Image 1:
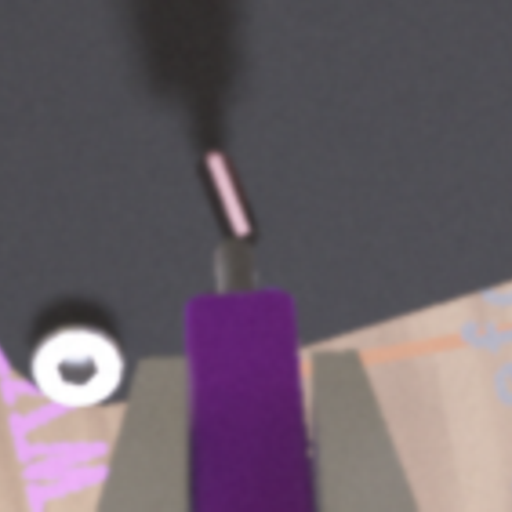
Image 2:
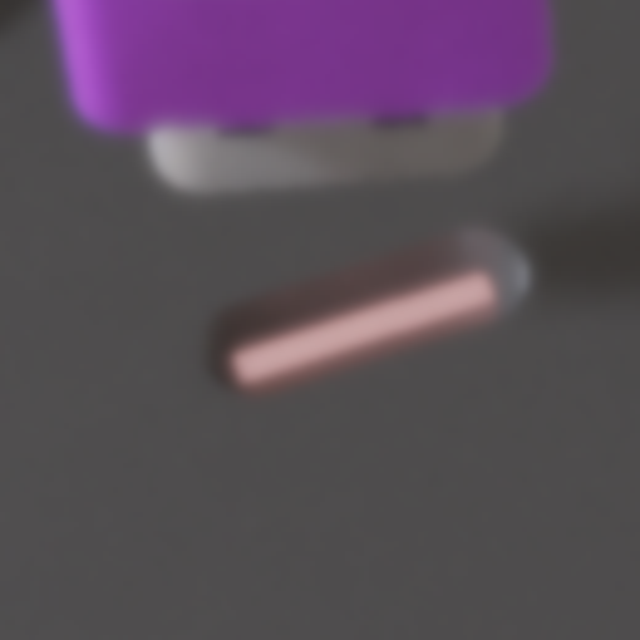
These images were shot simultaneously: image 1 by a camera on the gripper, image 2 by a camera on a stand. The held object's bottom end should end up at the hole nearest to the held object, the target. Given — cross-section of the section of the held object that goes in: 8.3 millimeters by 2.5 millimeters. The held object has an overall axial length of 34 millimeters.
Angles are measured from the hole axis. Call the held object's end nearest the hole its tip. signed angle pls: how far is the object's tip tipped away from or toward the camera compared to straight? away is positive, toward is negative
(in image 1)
-2°

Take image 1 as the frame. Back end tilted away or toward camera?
away

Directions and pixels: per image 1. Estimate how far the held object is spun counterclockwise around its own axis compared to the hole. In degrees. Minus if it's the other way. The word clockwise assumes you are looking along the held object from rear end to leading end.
-17

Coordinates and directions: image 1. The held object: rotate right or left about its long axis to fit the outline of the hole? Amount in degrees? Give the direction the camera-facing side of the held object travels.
Left, 17 degrees

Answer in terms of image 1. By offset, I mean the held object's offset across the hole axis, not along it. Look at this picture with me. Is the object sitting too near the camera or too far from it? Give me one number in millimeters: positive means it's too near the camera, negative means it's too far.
-1 mm

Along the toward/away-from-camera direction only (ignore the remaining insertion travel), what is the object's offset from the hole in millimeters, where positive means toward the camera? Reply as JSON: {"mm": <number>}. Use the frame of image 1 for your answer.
{"mm": -1}

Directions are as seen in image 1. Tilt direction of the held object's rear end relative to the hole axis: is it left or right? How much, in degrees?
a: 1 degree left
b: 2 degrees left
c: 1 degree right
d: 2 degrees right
d
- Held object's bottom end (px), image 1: (235, 287)
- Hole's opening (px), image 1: (228, 202)
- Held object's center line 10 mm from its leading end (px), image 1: (243, 388)
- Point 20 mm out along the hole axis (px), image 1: (234, 386)
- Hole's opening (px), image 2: (363, 311)
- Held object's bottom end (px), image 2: (327, 142)
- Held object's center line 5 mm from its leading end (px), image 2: (315, 38)
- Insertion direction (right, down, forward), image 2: [0.03, 0.43, 0.90]
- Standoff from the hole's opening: 9 mm
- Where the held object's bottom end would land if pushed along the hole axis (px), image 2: (336, 323)
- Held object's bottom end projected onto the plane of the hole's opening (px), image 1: (233, 210)

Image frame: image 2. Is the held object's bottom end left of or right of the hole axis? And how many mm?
Left, 1 mm
